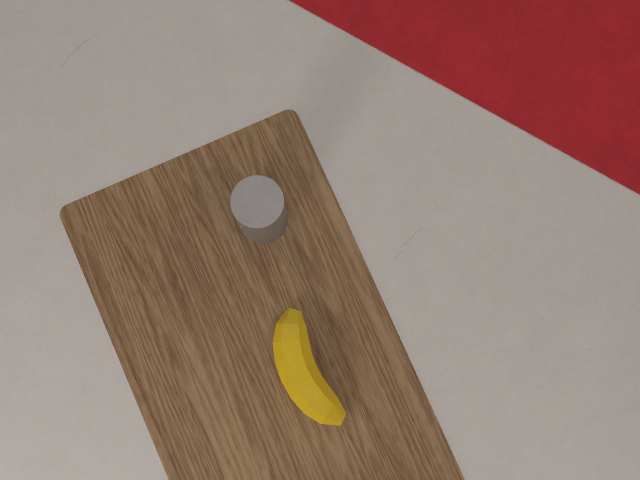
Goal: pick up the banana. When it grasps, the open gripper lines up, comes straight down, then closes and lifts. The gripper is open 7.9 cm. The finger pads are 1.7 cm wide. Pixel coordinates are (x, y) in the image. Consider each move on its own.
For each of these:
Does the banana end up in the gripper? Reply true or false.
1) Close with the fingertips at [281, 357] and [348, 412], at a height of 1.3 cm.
false
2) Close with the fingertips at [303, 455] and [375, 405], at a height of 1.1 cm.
false
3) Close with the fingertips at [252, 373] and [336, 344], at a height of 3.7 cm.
false
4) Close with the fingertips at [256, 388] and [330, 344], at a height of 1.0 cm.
true
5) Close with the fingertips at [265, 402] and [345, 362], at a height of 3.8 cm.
false
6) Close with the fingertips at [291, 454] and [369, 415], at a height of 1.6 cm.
false
